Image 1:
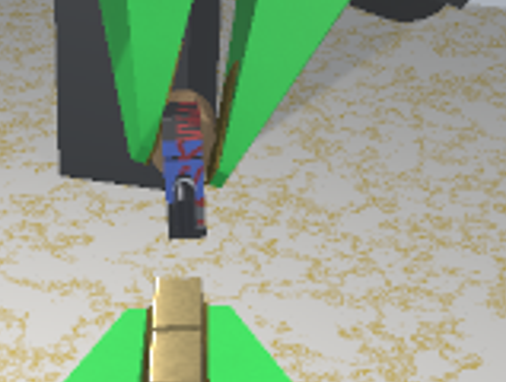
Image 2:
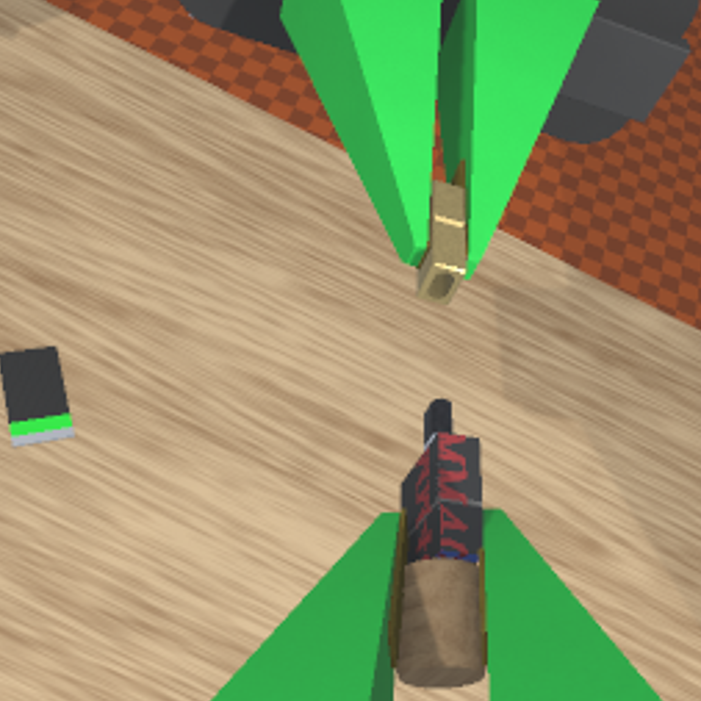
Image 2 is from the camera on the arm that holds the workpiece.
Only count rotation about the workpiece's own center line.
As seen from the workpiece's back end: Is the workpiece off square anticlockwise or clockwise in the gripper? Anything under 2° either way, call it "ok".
clockwise

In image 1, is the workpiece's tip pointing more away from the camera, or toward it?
toward
